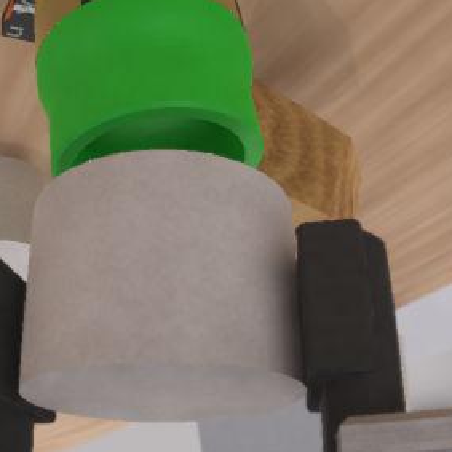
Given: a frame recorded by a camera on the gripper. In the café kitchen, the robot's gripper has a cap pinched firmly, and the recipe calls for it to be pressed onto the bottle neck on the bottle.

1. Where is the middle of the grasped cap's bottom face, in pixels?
[162, 221]
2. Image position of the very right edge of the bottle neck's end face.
[259, 154]
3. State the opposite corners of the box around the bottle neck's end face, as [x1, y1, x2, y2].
[55, 106, 260, 215]
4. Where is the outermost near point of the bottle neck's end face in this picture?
[150, 108]
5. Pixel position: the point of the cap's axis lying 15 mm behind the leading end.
[162, 313]
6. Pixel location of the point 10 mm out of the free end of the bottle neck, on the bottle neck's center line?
[166, 222]
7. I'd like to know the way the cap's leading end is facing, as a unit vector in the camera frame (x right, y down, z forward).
[0.00, -0.93, 0.36]
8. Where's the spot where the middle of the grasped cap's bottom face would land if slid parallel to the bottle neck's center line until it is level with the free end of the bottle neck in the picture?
[154, 161]
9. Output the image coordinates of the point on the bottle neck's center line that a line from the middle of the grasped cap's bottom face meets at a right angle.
[167, 227]
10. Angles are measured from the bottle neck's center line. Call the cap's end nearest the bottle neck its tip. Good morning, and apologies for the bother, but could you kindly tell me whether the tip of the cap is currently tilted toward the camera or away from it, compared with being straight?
Away
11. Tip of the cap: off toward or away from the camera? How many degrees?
Away, 3°
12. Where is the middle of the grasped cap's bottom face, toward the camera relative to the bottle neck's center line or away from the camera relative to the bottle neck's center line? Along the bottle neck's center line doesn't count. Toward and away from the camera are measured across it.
Toward
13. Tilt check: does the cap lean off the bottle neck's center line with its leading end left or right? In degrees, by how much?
7° right
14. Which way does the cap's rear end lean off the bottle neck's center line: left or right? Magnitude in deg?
7° left
